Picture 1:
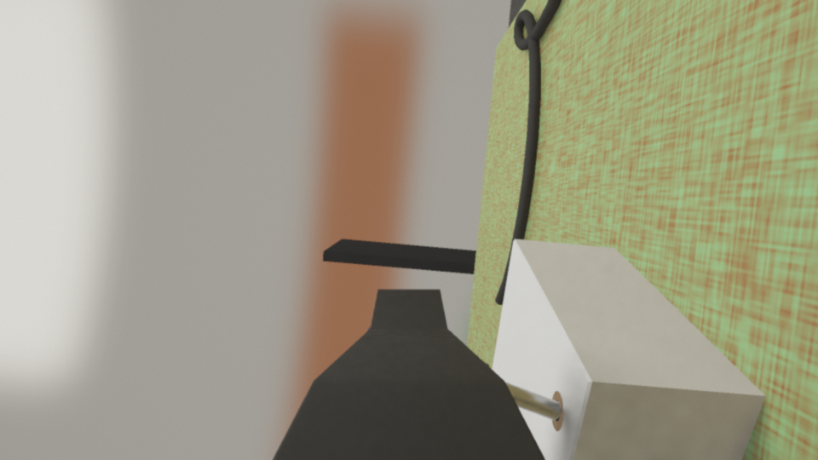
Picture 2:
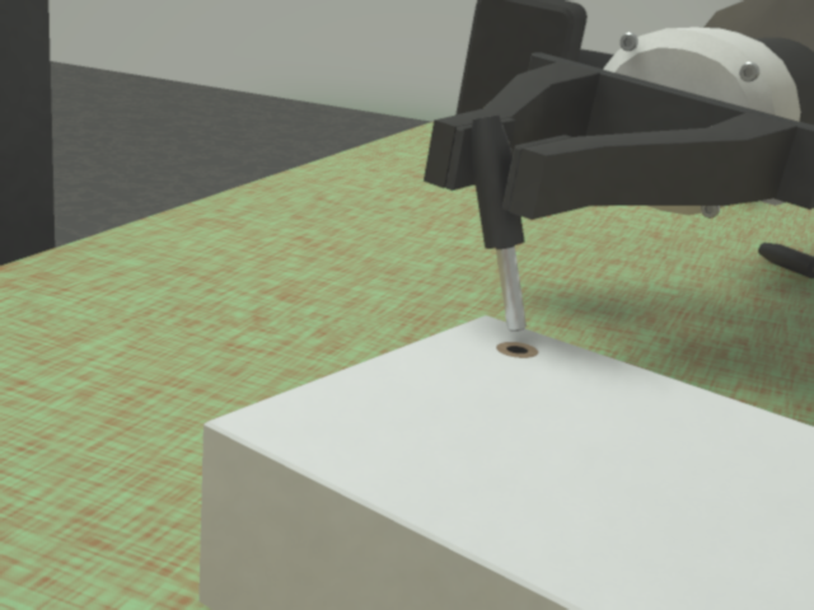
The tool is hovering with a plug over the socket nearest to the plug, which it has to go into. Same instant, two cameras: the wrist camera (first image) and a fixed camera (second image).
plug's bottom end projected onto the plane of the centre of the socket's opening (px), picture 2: [516, 338]
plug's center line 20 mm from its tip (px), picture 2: [503, 235]
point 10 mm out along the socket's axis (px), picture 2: [523, 303]
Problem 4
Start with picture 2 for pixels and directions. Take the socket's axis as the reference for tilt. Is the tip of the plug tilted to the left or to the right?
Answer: The tip is tilted to the right.
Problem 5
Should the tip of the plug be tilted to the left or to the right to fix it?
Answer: The tip should be tilted to the left.
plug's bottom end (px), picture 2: [517, 330]
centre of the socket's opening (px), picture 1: [557, 410]
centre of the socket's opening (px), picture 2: [517, 349]
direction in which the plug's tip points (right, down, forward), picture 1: [0.92, 0.37, 0.10]
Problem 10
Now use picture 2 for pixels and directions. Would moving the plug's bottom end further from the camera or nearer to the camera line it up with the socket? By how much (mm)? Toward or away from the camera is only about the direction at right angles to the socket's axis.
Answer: nearer, 6.4 mm
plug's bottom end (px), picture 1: [558, 411]
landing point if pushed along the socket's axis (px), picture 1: [566, 412]
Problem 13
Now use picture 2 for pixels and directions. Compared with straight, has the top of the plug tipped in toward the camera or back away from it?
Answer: It has tipped 8 degrees back away from the camera.
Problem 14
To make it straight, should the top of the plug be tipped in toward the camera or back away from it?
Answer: It should be tipped 8 degrees in toward the camera.
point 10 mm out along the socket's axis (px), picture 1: [513, 407]
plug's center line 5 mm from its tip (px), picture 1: [536, 403]
